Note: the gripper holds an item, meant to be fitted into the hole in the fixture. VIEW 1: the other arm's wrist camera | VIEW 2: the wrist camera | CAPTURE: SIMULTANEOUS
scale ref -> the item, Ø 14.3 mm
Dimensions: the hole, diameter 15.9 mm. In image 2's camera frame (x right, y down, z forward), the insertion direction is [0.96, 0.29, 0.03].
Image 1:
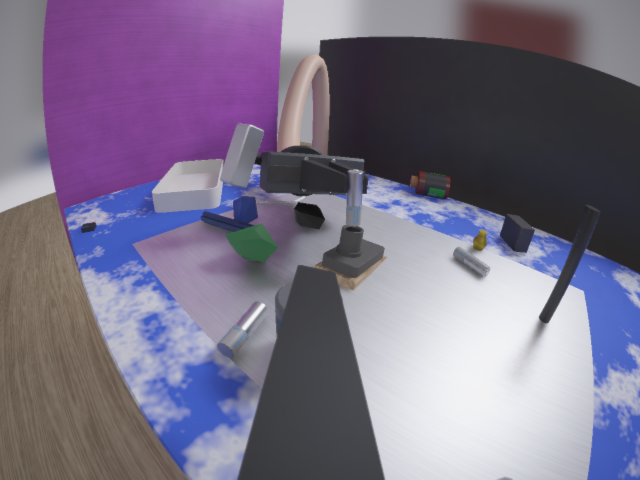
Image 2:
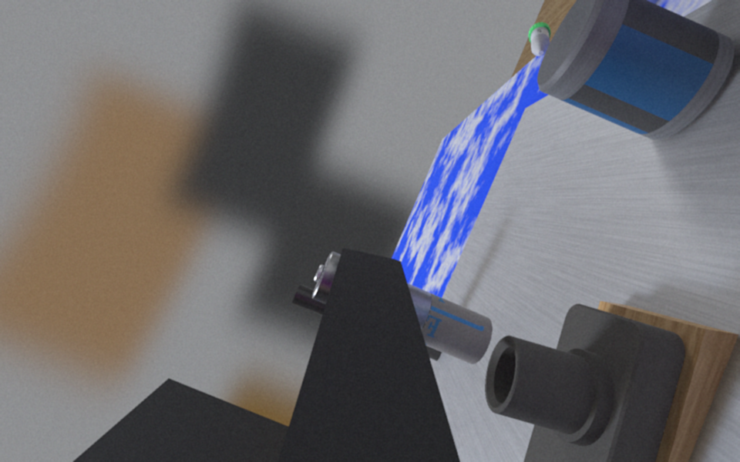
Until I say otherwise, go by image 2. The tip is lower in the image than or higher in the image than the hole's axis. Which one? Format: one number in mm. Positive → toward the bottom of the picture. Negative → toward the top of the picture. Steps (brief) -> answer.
Tip at (480, 340), hole at (500, 372)
Gap along the axis ≈ 7.2 mm
Pushed straight in, it lands at (503, 347)
Its miss has a component of 25.3 px toward the top of the picture
Scale that way ≈ 3.54 px/mm
Offset = 25.3 / 3.54 = 7.1 mm
Answer: -7.1
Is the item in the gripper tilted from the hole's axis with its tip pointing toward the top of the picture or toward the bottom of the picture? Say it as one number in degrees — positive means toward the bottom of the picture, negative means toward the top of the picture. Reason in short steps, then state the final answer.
Tip at (480, 340)
50 mm back along its center line: (321, 274)
If it were straight, that would be at (314, 292)
The difference has a component of 18.5 px toward the top of the picture
At about 3.56 px/mm, that's 18.5 / 3.56 = 5.2 mm
Its back end leans asin(5.2 / 50) = 6° that way, so its tip points toward the bottom of the picture
Answer: 6
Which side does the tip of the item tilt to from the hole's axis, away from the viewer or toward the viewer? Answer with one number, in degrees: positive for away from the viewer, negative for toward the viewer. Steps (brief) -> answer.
If it were straight, the item would be seen about 71° from end-on
It's seen about 66° from end-on
Its back end leans 71 - 66 = 5° toward the viewer, so its tip points away from the viewer
Answer: 5
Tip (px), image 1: (353, 223)
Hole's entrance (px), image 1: (352, 228)
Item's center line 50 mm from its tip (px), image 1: (355, 171)
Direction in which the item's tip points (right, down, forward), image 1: [0.00, 0.90, 0.44]
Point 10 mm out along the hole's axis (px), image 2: (466, 363)
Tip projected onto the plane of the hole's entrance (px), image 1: (352, 230)
